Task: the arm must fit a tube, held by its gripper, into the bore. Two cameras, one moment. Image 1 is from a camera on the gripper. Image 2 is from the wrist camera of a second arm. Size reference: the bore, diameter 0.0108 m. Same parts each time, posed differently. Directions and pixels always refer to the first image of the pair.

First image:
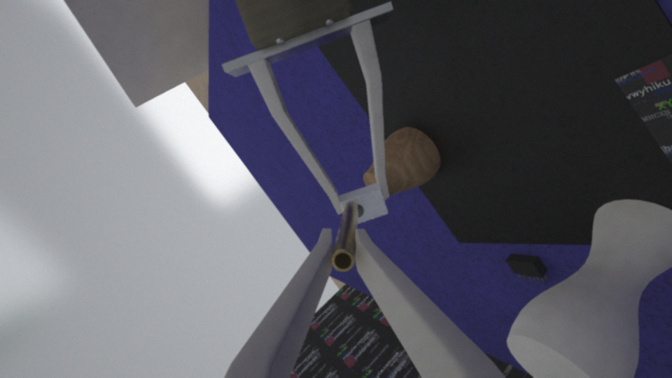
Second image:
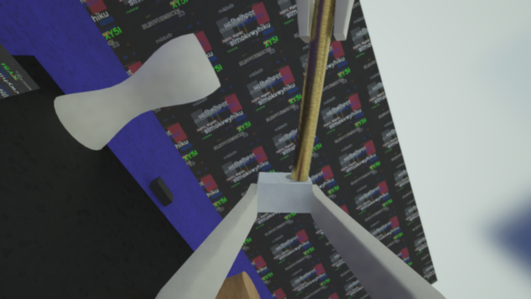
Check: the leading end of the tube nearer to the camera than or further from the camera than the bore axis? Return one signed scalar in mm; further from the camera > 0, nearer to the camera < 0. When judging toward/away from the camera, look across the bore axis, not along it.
-3.8
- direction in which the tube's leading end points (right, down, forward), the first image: [0.09, -0.16, 0.98]
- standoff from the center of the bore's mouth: 0.9 mm

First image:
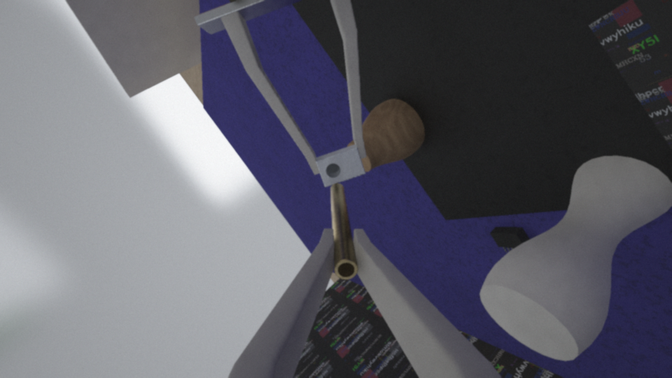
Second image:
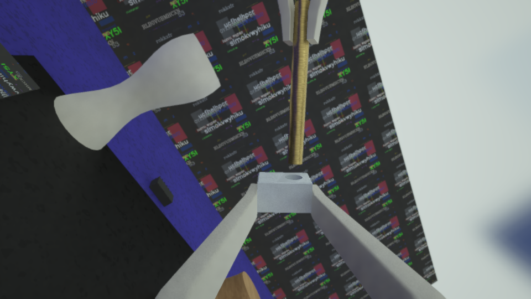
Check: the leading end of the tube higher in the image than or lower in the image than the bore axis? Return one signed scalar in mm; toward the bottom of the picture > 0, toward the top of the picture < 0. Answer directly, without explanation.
13.2
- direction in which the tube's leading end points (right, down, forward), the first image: [-0.03, -0.34, 0.94]
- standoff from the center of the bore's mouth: 5.6 mm

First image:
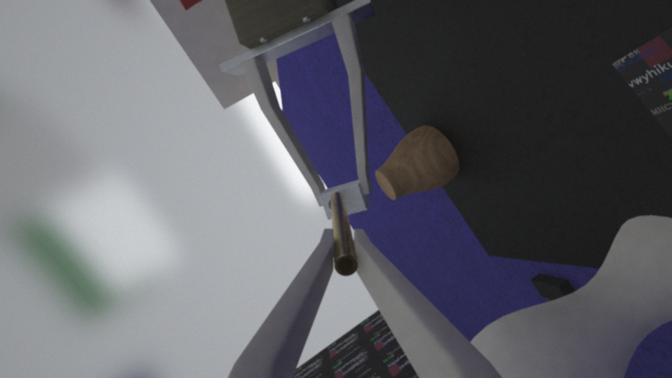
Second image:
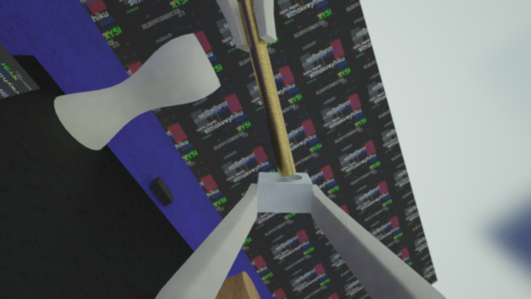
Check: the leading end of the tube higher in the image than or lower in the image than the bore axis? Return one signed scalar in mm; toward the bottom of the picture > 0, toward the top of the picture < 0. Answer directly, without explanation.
-6.0
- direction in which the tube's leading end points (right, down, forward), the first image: [-0.03, -0.25, 0.97]
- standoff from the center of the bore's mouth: 3.4 mm
